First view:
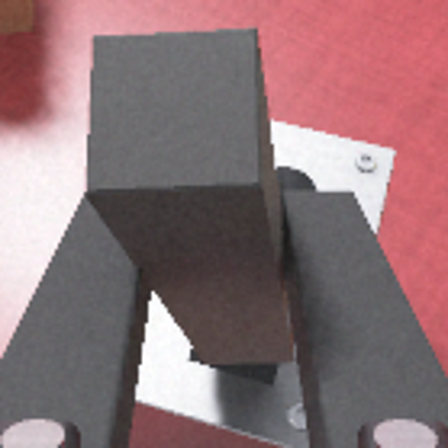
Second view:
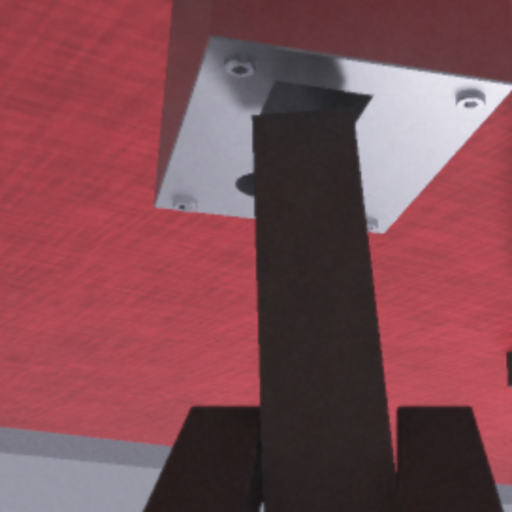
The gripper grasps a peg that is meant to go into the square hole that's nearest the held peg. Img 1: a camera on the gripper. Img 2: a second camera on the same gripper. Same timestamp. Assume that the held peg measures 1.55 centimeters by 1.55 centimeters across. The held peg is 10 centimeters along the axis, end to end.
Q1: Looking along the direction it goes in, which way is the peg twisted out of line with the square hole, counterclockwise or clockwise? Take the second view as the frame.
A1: It's twisted 17° counterclockwise out of line.

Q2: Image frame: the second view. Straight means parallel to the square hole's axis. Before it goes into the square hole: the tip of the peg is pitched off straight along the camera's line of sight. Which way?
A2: Away from the lens

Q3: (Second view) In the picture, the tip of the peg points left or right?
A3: left

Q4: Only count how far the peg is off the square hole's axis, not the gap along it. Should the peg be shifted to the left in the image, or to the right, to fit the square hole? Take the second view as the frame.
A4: It should be shifted to the right.
